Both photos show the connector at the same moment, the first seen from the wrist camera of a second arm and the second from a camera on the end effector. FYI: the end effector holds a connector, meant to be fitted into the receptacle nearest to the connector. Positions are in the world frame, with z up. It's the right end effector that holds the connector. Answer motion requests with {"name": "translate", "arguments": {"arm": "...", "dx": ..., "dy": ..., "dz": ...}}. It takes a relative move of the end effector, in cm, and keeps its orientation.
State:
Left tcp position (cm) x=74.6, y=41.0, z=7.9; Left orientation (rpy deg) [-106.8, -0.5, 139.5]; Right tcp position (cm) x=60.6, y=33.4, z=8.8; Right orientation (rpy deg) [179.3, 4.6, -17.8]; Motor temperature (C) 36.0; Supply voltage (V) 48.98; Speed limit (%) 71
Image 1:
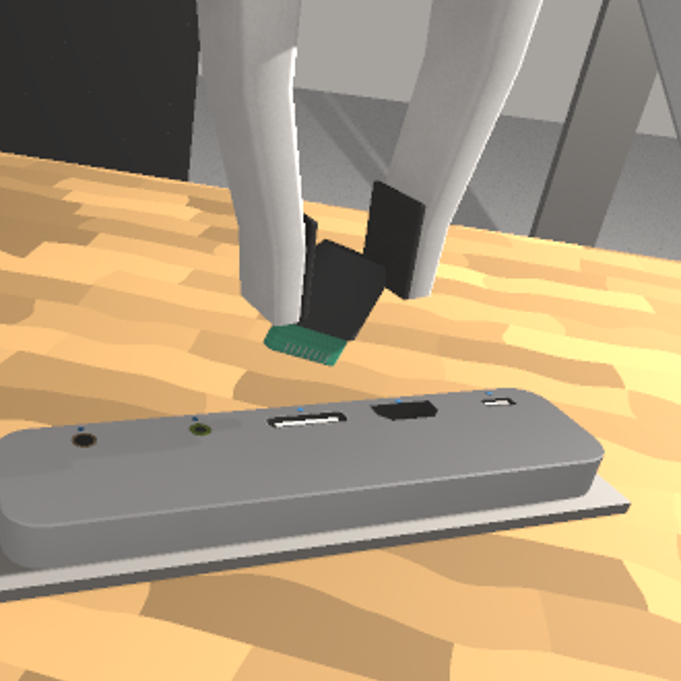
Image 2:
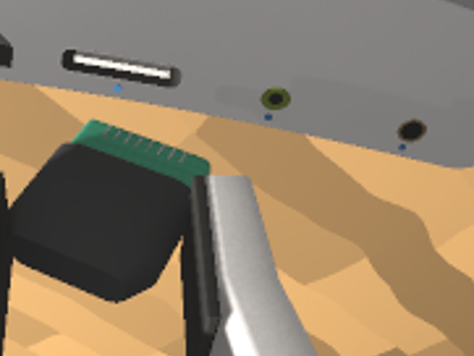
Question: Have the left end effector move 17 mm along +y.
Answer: {"name": "translate", "arguments": {"arm": "left", "dx": 0.0, "dy": 1.7, "dz": 0.0}}
